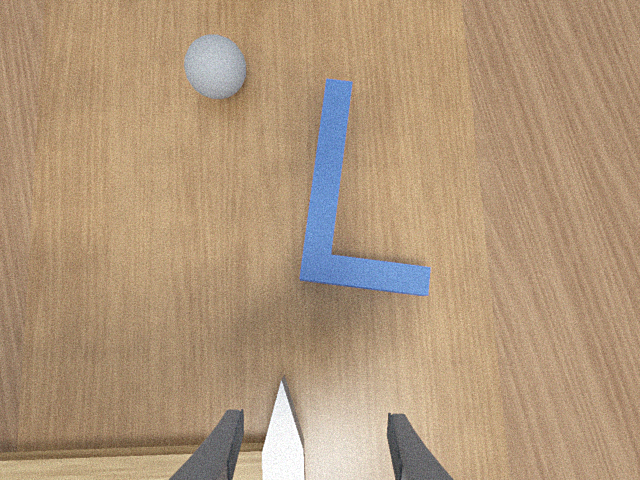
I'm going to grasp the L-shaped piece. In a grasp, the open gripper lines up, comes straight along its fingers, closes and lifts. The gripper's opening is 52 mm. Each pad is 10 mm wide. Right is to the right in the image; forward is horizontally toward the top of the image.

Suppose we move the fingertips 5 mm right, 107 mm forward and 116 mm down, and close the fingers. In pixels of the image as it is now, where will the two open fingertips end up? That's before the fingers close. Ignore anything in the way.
(284, 206) and (363, 208)

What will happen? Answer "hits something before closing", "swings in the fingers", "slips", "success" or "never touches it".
success

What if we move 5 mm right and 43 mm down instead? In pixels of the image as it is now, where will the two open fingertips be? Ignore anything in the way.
(269, 397) and (383, 400)

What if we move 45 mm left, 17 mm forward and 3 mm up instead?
(118, 374) and (262, 377)

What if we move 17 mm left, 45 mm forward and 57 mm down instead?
(230, 298) and (333, 301)

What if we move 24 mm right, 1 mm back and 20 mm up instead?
(307, 439) and (471, 443)

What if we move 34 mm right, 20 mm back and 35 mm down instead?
(334, 449) and (454, 452)

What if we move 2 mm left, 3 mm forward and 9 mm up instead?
(235, 416) and (386, 420)

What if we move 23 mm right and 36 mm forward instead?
(309, 320) and (447, 323)
